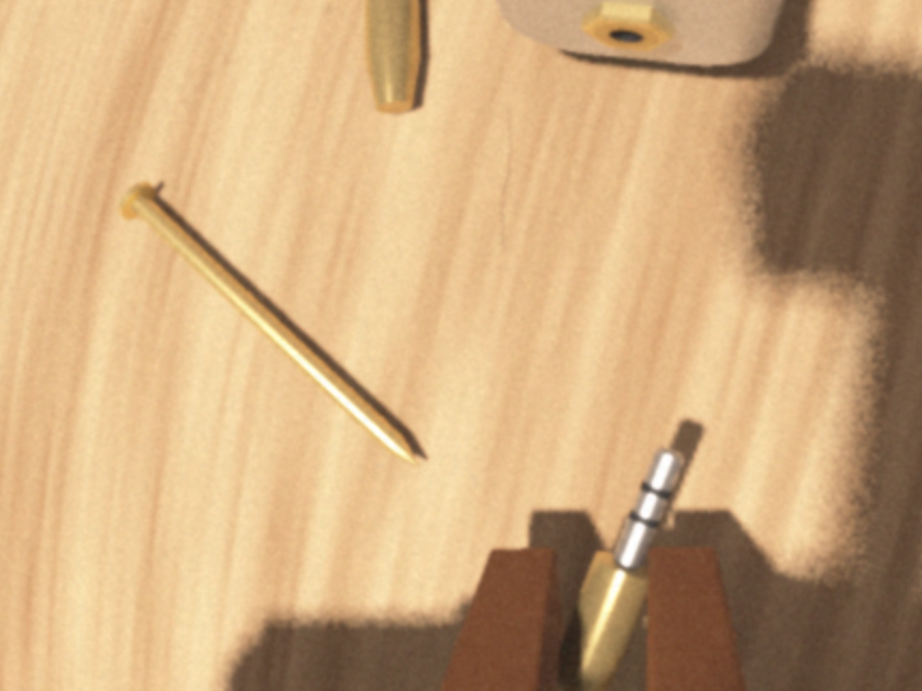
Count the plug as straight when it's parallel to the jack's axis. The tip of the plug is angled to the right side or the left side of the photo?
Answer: It is angled to the right side.
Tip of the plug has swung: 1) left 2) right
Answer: 2
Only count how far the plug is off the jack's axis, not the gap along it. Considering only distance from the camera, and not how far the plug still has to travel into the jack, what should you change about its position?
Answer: Move it closer to the camera
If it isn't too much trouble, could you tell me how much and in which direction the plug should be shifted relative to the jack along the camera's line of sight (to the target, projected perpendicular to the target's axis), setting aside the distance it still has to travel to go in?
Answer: 6.6 mm toward the camera
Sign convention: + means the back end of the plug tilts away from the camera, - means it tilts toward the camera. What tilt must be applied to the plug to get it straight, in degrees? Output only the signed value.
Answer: -4
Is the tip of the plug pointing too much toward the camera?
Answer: Yes
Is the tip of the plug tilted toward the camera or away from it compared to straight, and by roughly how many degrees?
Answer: Toward the camera, 4°
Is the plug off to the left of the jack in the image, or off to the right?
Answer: It's off to the right.
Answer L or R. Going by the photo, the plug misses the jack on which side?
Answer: R
